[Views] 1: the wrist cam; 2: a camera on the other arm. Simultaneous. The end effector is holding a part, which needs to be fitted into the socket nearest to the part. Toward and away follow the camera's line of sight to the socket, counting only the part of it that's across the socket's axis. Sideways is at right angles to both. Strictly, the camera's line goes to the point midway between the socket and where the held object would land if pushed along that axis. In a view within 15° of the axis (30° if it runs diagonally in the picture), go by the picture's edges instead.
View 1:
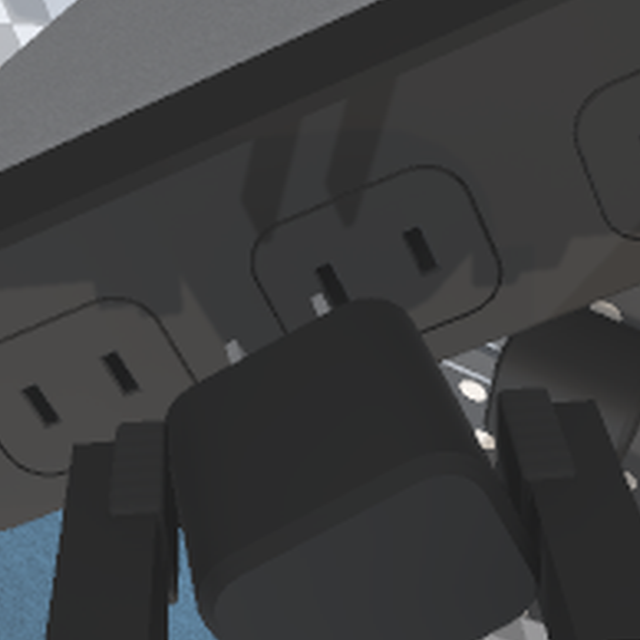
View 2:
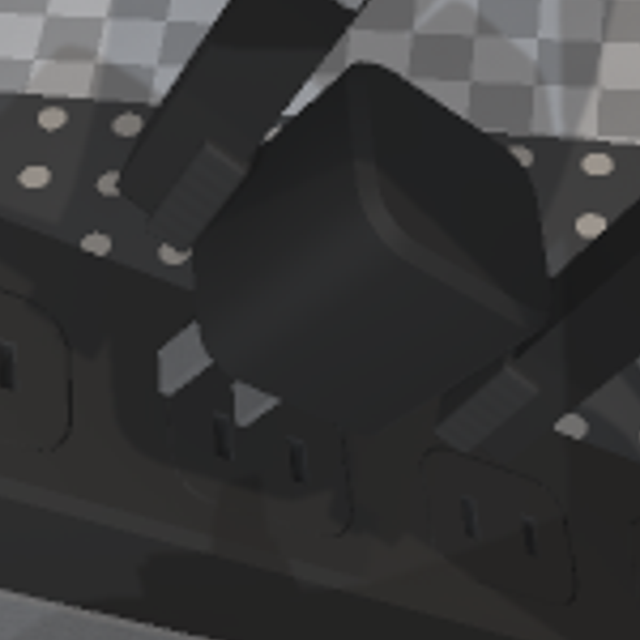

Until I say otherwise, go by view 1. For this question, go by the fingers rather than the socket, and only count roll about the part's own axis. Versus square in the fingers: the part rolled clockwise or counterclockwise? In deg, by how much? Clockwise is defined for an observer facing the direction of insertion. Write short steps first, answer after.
Across its tip, its midline runs from (236, 359) to (331, 308)
Square in the fingers, that would run from (230, 343) to (336, 324)
So it's rolled about 22° counterclockwise
Answer: 22 deg counterclockwise

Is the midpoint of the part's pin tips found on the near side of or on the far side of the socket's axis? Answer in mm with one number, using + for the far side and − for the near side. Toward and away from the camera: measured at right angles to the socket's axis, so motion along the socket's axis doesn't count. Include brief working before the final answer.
View 1: tip at (283, 334), socket at (376, 269)
View 2: tip at (200, 390), socket at (261, 448)
Let g be the gap along the axis, d the offset away from view 1's camera, and s the offset to the right in view 1
s ≈ -13.4 mm
In view 1 it looks 5.9 mm out along the axis: 0.53 g + 0.85 d + 0.06 s = 5.9
In view 2 it looks -0.5 mm out along the axis: 0.75 g - 0.62 d + 0.24 s = -0.5
Solving: g = 6.7 mm, d = 3.7 mm
Answer: 3.7

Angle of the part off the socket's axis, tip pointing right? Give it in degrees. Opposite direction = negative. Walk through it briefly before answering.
Tip at (283, 334)
30 mm back along its center line: (336, 483)
If it were straight, that would be at (295, 487)
The difference has a component of 41.7 px right
At about 9.05 px/mm, that's 41.7 / 9.05 = 4.6 mm
Its rear end leans asin(4.6 / 30) = 9° that way, so its tip points left
Answer: -9
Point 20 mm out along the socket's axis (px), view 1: (394, 356)
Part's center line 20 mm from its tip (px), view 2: (298, 316)
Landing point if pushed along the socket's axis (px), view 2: (176, 418)
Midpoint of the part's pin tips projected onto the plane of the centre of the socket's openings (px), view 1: (281, 306)
